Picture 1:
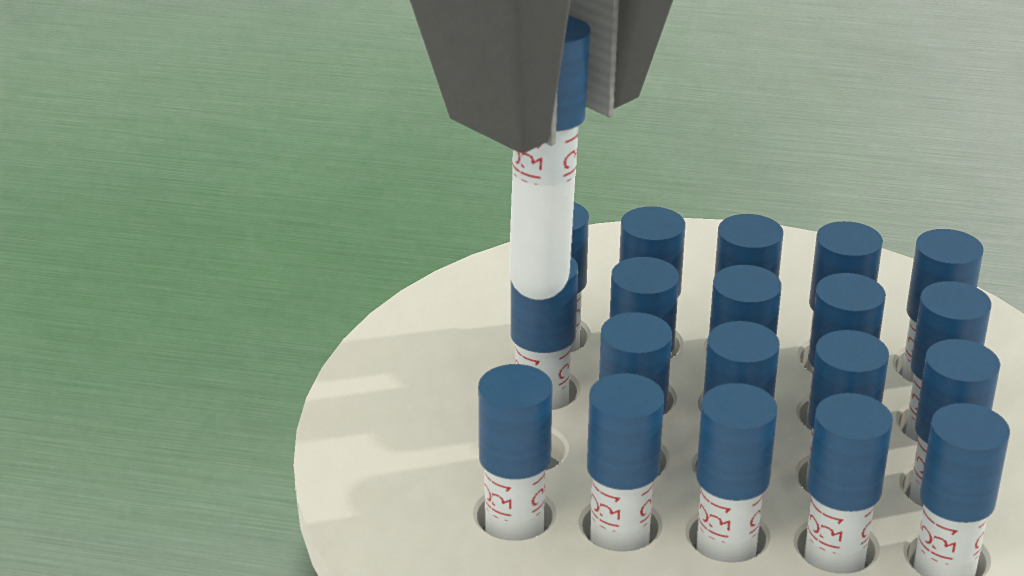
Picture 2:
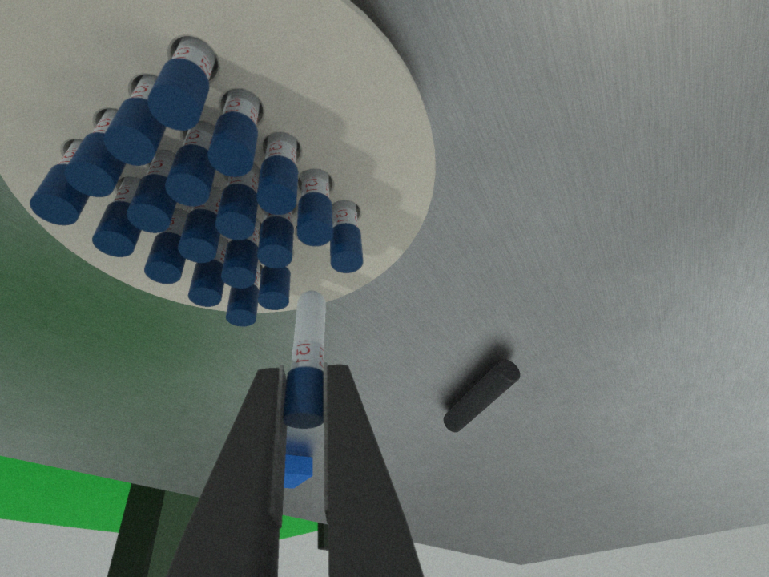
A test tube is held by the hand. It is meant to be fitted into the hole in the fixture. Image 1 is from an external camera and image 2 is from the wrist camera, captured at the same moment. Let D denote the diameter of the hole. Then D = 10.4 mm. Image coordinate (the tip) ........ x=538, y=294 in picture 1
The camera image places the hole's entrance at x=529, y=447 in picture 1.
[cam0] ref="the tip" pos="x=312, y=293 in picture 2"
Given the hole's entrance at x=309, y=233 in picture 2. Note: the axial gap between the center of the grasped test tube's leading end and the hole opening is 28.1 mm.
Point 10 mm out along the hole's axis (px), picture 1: x=529, y=391
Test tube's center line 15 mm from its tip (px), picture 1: x=542, y=195
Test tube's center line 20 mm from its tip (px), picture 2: x=308, y=353
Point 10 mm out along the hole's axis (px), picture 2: x=309, y=255
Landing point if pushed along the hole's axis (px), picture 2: x=313, y=227
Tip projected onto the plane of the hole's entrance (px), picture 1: x=535, y=459

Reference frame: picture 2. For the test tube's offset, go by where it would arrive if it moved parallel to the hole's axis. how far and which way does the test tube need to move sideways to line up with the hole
1 mm left

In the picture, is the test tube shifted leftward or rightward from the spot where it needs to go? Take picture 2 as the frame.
It's shifted rightward.

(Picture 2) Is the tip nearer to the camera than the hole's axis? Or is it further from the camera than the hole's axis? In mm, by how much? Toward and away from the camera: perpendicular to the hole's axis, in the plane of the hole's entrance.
3 mm nearer

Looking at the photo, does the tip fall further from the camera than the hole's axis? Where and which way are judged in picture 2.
No
